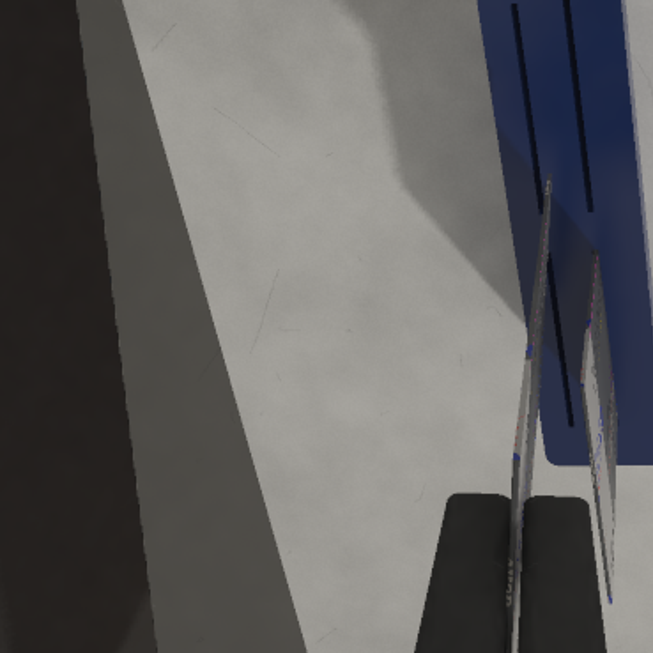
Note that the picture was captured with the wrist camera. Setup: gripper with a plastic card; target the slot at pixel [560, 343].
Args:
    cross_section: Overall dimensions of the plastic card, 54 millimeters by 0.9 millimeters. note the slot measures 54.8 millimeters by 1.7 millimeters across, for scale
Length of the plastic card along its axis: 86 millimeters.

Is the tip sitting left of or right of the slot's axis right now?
left
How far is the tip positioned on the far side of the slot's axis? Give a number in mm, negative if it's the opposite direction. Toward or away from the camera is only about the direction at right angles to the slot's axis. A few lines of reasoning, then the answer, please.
Tip at [544, 275], slot at [560, 343]
Gap along the axis ≈ 12.5 mm
Pushed straight in, it lands at [550, 250]
Its miss has a component of 89.0 px closer to the camera
Scale that way ≈ 3.28 px/mm
Offset = 89.0 / 3.28 = 27.1 mm
Final answer: -27.1
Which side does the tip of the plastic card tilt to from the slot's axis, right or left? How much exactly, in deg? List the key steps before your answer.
Tip at [544, 275]
50 mm back along its center line: [529, 426]
If it were straight, that would be at [512, 426]
The difference has a component of 17.2 px right
At about 5.67 px/mm, that's 17.2 / 5.67 = 3.0 mm
Its tail end leans asin(3.0 / 50) = 3° that way, so its tip points left
Final answer: 3° left
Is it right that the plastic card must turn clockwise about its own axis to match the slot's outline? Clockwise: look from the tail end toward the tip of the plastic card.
no
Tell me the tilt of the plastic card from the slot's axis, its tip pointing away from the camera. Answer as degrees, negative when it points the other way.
1
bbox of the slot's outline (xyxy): [544, 254, 574, 425]
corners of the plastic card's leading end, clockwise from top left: [547, 178], [551, 178], [542, 365], [538, 365]
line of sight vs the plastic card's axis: 31°
